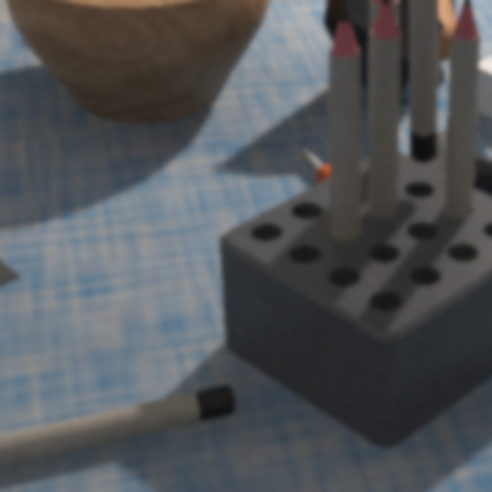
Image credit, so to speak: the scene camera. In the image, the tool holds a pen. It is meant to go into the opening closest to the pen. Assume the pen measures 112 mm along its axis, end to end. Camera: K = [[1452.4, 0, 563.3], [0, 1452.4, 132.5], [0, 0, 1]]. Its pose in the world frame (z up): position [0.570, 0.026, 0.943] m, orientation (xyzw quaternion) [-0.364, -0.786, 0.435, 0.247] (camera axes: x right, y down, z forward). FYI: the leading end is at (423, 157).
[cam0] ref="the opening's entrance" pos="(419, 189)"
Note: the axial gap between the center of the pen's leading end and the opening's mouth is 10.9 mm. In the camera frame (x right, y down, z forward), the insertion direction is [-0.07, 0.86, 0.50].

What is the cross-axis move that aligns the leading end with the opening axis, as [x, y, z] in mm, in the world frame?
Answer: [2.9, 1.4, 0.0]
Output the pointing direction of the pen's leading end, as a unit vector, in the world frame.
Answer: [-0.01, 0.02, -1.00]
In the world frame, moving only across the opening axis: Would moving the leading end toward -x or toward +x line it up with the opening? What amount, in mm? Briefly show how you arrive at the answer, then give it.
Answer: Move to the right ≈ -1.0 mm, along [-0.67, 0.74, 0.00]
Move away from the viewer ≈ -3.1 mm, along [-0.74, -0.67, 0.00]
x: -1.0 × -0.67 + -3.1 × -0.74 = 3.0 mm
Final answer: 3.0 mm +x
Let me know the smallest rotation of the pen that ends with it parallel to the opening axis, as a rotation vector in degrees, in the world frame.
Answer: [-1, 0, 0]
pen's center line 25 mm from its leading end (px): (423, 91)
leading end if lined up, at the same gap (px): (420, 162)
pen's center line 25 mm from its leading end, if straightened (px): (425, 91)
